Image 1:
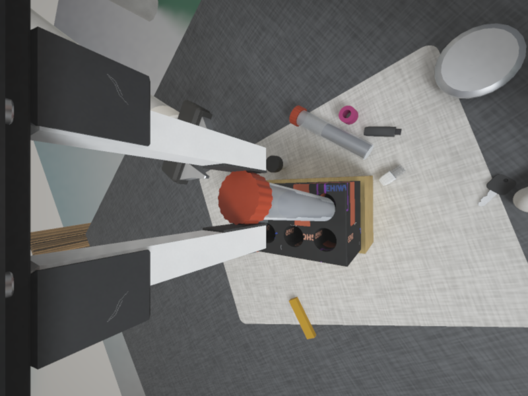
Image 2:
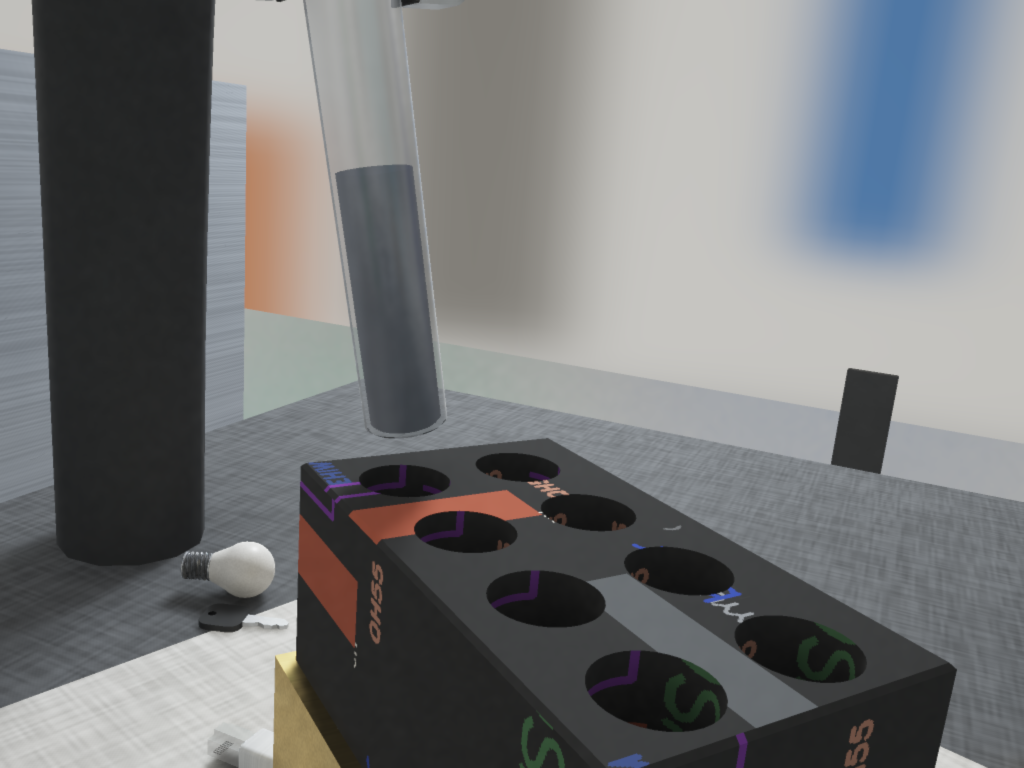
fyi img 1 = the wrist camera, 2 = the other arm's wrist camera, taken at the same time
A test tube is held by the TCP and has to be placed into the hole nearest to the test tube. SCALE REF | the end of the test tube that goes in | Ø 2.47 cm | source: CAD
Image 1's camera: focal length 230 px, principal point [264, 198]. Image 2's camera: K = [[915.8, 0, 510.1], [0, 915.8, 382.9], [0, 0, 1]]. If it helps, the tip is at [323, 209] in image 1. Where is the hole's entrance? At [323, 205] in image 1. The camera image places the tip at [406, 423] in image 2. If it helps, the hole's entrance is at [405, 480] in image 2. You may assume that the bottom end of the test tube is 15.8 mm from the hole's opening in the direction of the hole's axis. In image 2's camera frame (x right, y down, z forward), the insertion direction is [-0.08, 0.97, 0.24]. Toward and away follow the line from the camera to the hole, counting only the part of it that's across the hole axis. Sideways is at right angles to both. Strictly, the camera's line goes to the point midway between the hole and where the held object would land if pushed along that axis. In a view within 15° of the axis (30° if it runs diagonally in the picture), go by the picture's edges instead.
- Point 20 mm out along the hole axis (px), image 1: [316, 207]
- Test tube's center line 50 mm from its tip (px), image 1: [302, 206]
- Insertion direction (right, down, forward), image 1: [0.56, -0.10, 0.82]
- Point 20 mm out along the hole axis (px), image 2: [408, 415]
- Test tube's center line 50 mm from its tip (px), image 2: [385, 259]
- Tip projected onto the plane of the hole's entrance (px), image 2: [403, 473]
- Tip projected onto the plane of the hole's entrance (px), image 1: [328, 207]

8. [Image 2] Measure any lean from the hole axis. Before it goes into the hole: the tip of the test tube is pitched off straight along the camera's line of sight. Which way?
Away from the lens

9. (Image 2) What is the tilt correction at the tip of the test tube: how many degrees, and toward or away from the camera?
5° toward the camera

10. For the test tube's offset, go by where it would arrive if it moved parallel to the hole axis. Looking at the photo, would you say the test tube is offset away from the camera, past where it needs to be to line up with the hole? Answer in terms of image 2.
Yes

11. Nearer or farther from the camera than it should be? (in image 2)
farther

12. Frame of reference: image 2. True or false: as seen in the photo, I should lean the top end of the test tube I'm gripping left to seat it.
False

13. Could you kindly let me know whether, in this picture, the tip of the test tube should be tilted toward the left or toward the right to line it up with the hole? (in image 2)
The tip should be tilted toward the left.
